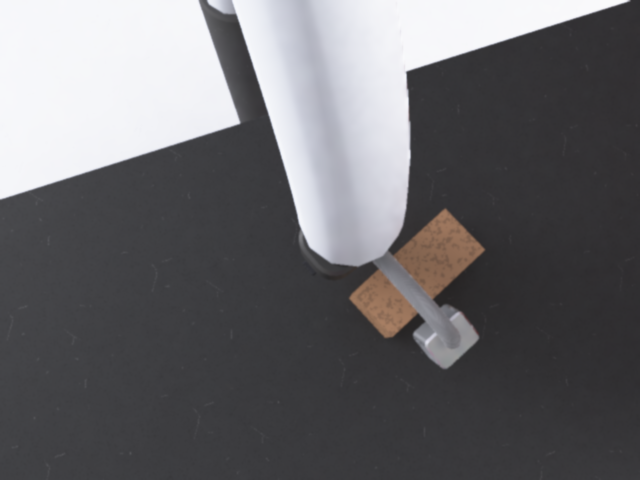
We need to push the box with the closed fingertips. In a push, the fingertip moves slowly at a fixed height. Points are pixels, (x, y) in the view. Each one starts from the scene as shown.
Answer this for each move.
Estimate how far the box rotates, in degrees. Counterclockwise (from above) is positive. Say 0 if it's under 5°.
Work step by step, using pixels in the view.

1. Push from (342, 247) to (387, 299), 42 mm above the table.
Center of mass: (414, 275)
Looking along the push, its line passes 37 mm right of the center of mass.
Pushing on the right turns it counterclockwise.
Answer: 25

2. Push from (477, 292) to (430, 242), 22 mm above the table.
Center of mass: (414, 275)
Looking along the push, its line passes 36 mm right of the center of mass.
Pushing on the right turns it counterclockwise.
Answer: 36
